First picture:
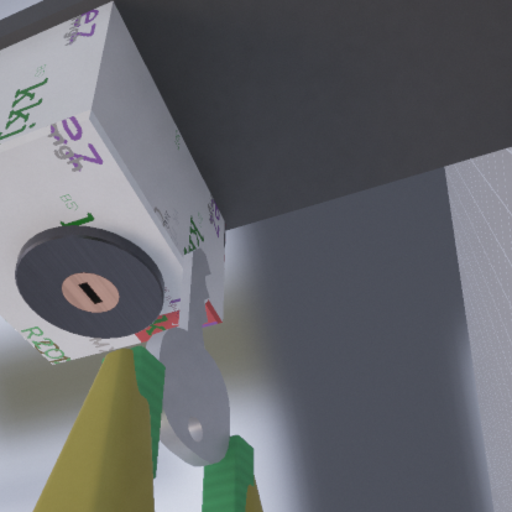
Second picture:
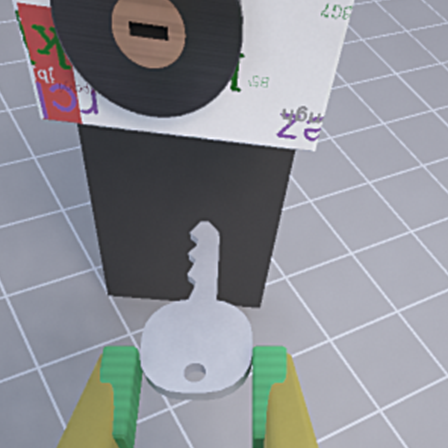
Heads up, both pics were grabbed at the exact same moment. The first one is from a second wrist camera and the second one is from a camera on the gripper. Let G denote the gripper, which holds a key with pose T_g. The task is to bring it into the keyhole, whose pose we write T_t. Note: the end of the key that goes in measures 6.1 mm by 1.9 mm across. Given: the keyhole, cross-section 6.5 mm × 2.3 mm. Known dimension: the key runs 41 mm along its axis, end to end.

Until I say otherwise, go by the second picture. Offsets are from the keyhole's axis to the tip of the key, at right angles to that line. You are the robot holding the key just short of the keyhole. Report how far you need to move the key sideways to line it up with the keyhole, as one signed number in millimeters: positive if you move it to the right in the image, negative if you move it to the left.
-13.9 mm

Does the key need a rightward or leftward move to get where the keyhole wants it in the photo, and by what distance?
Leftward, 13.9 mm

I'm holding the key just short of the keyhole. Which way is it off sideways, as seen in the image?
Right.

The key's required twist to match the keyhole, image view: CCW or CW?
CW

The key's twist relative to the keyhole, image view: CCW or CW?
CCW

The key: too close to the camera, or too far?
Too far

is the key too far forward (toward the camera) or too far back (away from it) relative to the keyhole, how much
too far back, 30.4 mm
